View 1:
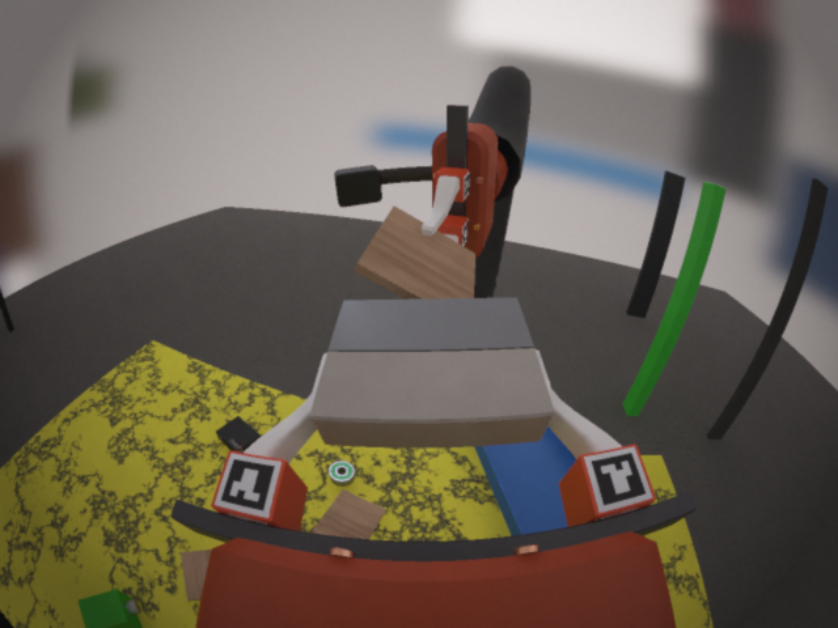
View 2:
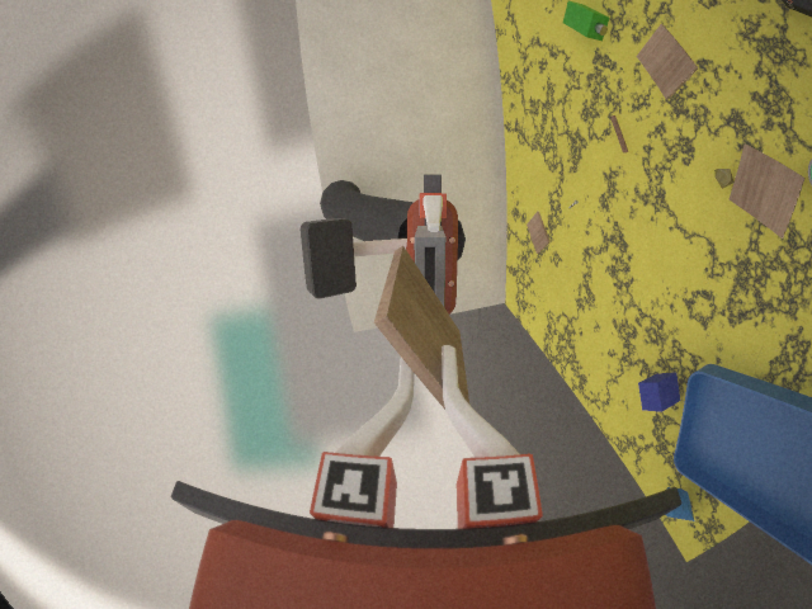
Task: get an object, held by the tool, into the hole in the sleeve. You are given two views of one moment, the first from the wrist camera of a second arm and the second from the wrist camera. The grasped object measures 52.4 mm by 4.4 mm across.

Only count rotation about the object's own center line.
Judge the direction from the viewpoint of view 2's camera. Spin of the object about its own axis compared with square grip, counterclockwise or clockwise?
Counterclockwise
